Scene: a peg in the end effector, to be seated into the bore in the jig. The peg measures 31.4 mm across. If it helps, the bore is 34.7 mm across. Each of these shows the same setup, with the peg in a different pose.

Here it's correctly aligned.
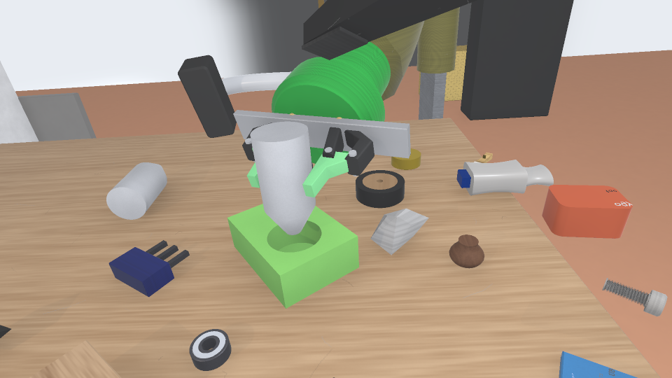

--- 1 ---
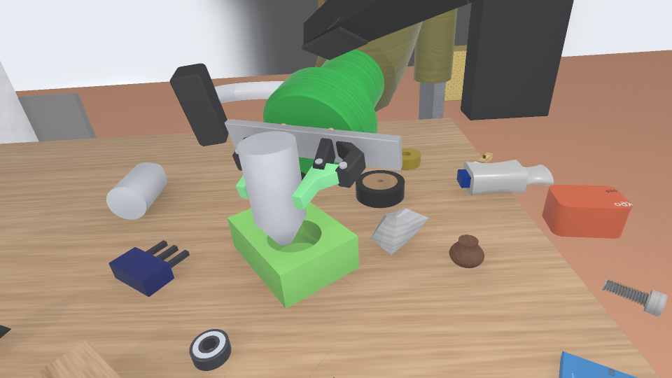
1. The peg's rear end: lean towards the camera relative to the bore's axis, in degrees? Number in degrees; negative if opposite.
1
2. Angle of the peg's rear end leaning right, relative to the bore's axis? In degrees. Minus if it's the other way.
-1
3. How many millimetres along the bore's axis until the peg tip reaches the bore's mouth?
0.3 mm

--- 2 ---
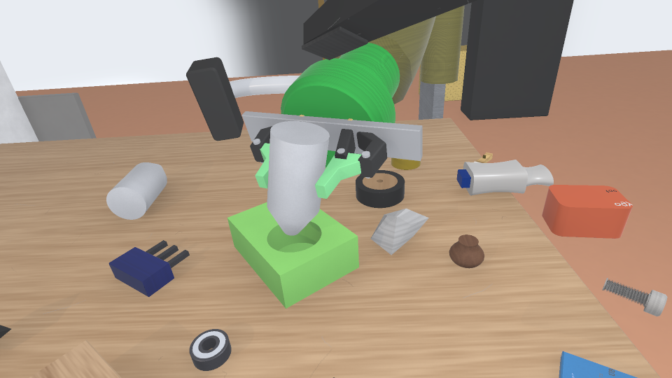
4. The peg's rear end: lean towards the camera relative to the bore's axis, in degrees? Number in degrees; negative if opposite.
4
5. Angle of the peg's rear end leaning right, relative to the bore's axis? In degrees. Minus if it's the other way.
11
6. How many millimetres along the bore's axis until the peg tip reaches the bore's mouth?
5.5 mm

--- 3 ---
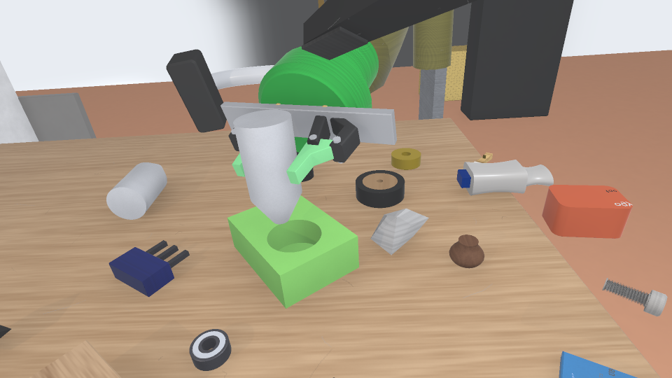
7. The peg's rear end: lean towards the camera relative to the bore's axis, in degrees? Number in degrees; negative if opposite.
-1
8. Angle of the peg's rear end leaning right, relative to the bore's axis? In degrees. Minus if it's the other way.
-1
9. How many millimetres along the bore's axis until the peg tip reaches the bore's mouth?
10.5 mm

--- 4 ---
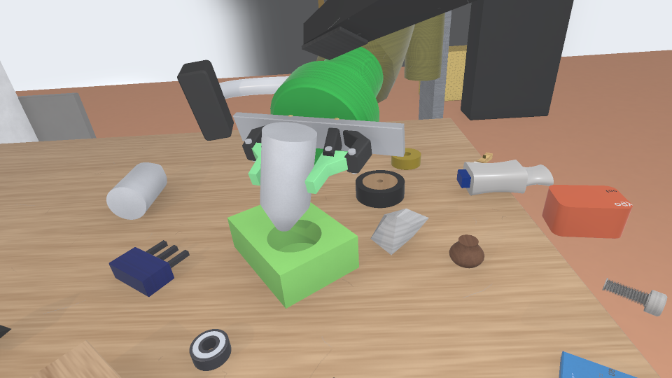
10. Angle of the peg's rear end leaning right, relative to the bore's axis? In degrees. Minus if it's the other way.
10
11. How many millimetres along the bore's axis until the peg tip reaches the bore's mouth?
1.1 mm
